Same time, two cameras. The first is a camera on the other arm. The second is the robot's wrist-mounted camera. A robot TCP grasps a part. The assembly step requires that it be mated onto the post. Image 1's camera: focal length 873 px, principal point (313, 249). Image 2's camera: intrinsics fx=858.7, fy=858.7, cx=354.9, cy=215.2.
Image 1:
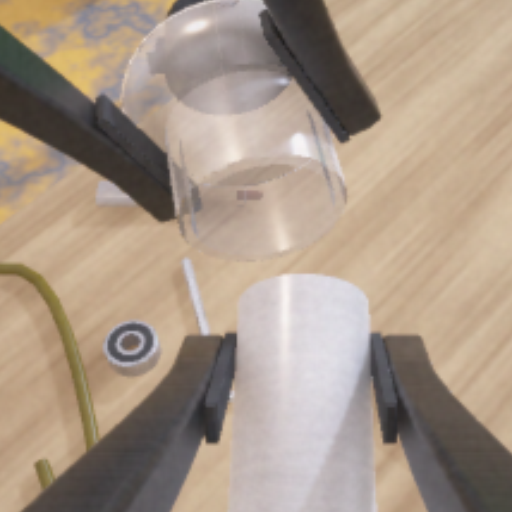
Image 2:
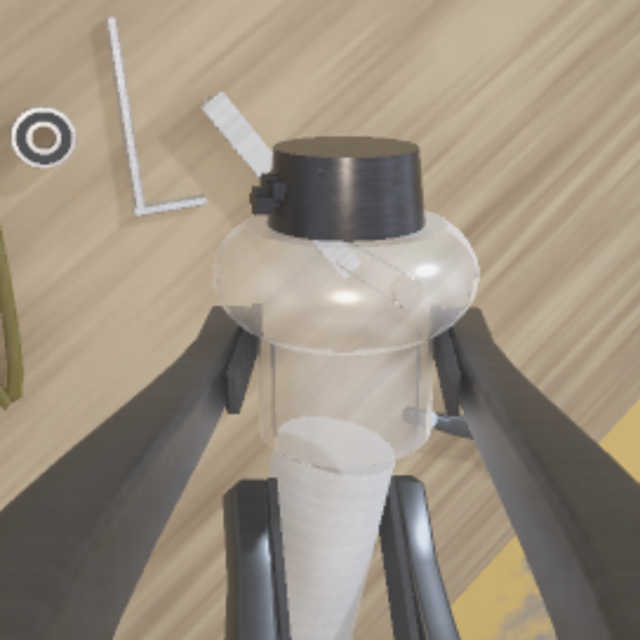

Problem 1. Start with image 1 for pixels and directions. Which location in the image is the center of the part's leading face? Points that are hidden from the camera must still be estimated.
(263, 212)

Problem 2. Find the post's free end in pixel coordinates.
(303, 306)

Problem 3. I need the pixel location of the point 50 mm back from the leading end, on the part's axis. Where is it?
(223, 33)

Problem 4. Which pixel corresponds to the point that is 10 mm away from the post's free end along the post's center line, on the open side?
(303, 262)

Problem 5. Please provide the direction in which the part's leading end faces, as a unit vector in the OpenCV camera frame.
[0.21, 0.81, -0.56]

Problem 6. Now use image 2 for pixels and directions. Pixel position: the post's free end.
(336, 444)

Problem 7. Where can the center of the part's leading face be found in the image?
(345, 425)

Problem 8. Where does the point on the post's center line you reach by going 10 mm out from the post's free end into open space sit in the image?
(346, 399)

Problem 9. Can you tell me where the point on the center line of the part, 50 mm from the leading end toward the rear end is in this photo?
(346, 158)

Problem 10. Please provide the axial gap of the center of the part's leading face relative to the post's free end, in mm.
11.8 mm

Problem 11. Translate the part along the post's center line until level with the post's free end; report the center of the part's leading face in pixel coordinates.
(332, 482)

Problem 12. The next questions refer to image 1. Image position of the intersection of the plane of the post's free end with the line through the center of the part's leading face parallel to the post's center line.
(261, 267)

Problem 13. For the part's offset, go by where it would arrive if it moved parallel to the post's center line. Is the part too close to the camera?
Yes.

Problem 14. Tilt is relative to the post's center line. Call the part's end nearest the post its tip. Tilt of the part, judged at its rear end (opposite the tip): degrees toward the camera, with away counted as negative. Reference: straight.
-3°

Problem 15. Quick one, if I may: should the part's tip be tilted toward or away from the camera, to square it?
Away

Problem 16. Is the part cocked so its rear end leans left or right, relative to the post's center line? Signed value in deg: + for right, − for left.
-12
